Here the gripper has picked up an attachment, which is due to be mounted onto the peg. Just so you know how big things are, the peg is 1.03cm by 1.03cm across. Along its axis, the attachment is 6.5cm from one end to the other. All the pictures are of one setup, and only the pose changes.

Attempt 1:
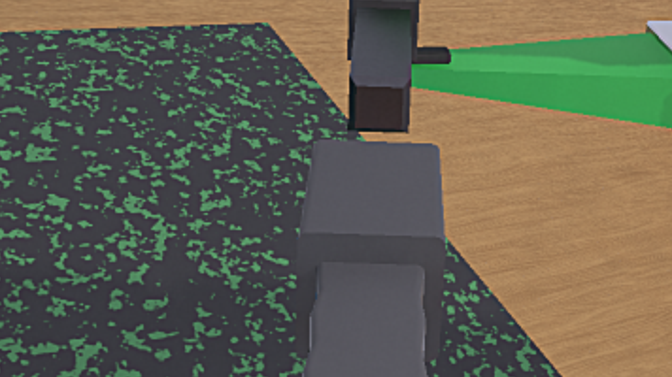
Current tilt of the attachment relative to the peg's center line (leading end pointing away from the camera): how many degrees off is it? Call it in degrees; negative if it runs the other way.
0

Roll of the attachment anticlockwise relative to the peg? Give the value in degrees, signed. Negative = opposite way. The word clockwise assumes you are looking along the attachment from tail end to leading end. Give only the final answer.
0

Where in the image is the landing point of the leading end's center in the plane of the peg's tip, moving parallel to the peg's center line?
x=379, y=107

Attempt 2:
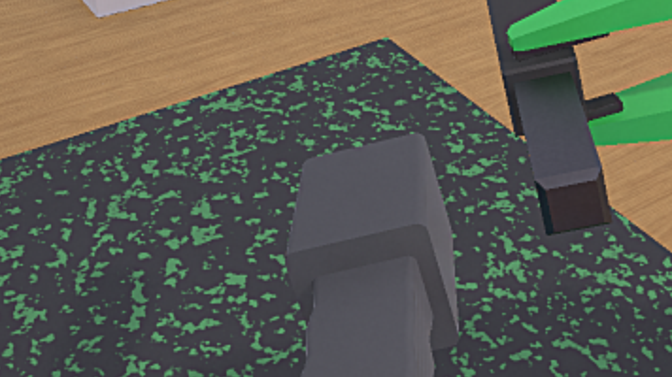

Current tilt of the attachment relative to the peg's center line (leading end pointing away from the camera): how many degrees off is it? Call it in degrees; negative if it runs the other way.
3

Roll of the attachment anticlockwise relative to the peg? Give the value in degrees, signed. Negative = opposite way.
2

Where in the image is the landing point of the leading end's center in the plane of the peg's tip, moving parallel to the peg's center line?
x=379, y=170

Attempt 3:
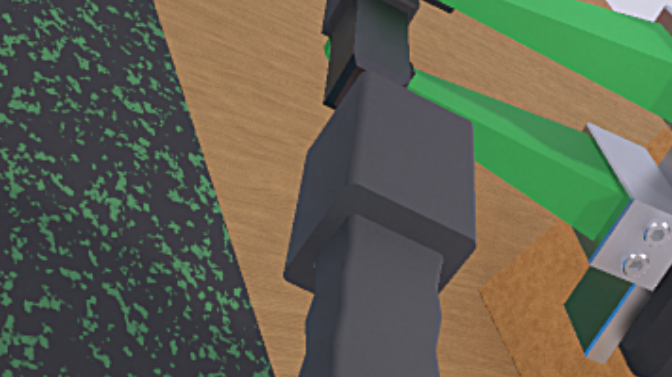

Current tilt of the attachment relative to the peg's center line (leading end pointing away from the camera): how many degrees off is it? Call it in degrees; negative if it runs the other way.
-11

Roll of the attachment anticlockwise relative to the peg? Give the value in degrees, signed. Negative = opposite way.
-1

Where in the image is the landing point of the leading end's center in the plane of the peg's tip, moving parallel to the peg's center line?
x=389, y=78

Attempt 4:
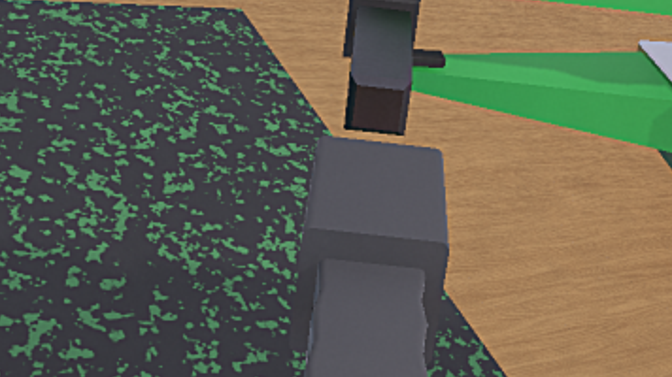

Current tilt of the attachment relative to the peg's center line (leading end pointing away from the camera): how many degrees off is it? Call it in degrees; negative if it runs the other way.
0

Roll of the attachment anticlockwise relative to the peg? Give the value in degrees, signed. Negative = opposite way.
0

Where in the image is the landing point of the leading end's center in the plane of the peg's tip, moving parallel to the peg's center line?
x=377, y=108

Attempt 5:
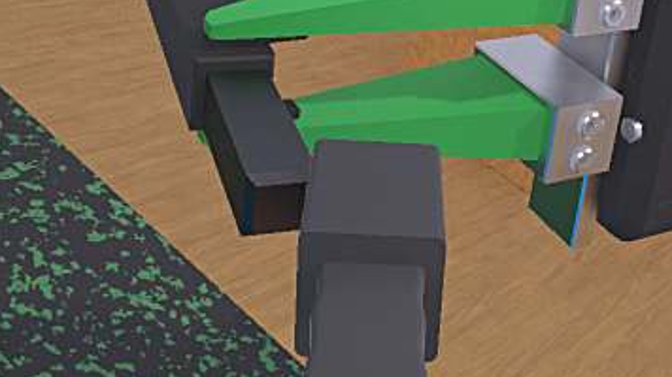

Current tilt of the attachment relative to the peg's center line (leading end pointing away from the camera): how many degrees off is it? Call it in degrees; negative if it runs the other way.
11

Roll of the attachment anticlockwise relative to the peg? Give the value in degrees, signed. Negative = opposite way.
3

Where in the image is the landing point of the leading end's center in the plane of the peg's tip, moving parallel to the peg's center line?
x=364, y=179

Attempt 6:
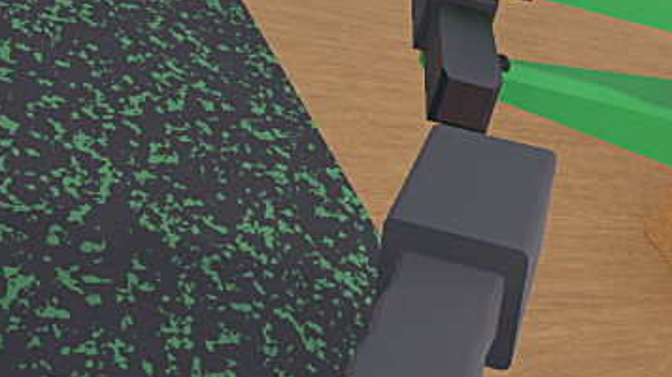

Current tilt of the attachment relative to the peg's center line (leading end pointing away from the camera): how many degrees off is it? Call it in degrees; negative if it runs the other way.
0

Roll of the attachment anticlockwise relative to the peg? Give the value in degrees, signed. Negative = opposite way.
9

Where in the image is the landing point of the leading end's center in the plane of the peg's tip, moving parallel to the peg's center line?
x=473, y=98

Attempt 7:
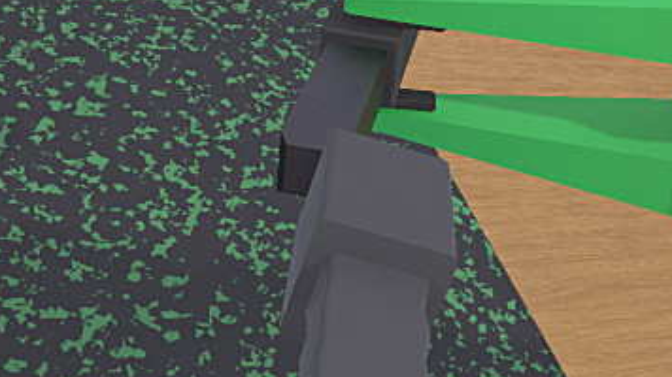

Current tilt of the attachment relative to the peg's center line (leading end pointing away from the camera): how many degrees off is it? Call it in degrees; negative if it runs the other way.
5

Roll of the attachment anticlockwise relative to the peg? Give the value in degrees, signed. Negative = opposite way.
-12

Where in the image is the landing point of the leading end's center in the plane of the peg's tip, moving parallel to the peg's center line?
x=376, y=186
